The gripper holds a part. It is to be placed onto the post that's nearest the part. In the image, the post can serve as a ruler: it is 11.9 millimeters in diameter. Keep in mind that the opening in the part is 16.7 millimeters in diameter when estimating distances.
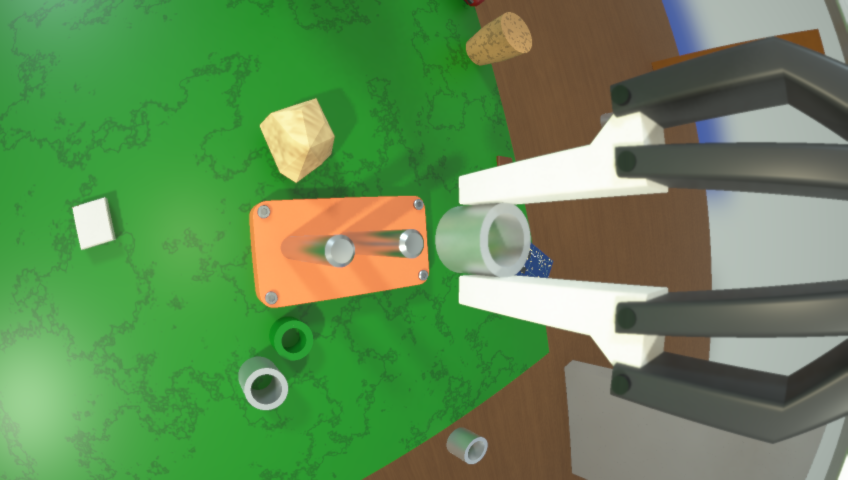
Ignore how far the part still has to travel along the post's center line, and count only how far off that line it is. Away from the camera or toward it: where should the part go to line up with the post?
Toward it
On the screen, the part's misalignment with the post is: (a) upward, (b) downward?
(a) upward
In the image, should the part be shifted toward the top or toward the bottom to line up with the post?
Toward the bottom
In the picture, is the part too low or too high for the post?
It's too high in the picture.
